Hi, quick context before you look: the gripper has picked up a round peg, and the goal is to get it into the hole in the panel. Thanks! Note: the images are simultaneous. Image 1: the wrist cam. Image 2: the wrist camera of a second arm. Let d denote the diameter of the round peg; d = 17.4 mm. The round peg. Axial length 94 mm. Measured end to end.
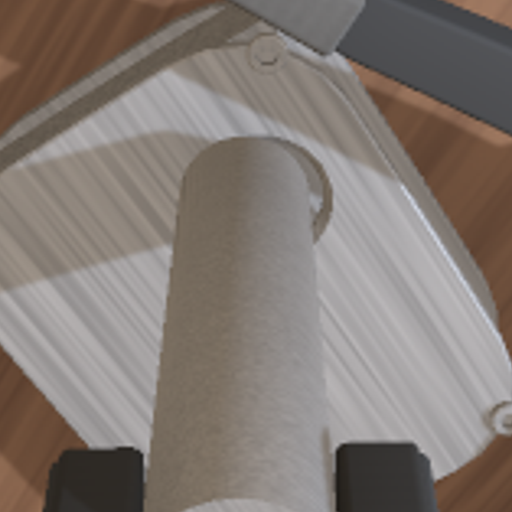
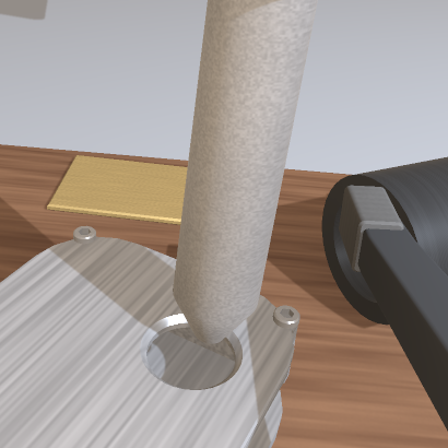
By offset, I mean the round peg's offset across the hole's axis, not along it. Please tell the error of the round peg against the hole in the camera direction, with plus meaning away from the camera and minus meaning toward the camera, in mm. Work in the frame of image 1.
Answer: -5 mm

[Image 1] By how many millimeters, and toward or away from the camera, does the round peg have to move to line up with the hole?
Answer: 5 mm away from the camera.

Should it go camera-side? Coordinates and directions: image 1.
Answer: No.

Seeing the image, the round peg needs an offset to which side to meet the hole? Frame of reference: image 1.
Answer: The right

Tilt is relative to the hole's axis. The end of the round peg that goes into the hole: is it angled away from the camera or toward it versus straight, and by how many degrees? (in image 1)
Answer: Away from the camera, 3°
